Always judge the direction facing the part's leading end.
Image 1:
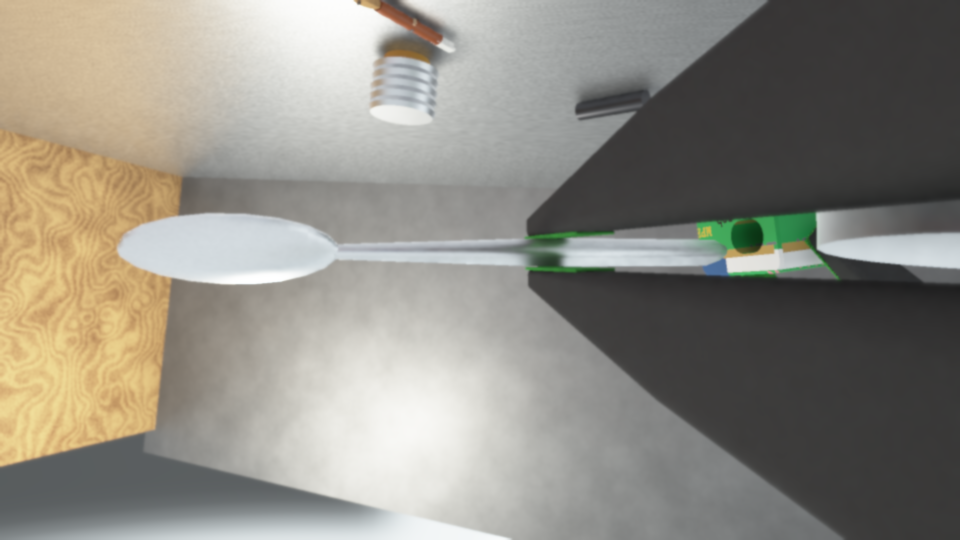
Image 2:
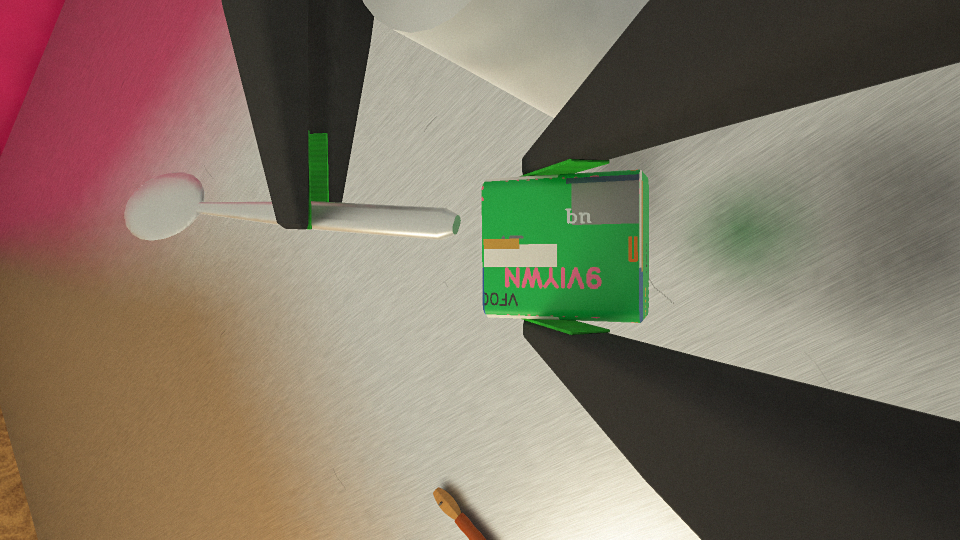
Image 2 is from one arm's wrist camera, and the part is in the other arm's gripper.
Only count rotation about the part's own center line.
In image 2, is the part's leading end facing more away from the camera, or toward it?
Toward
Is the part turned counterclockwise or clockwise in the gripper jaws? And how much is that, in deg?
Clockwise, 28 degrees
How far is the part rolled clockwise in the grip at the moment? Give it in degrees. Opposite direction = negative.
+28
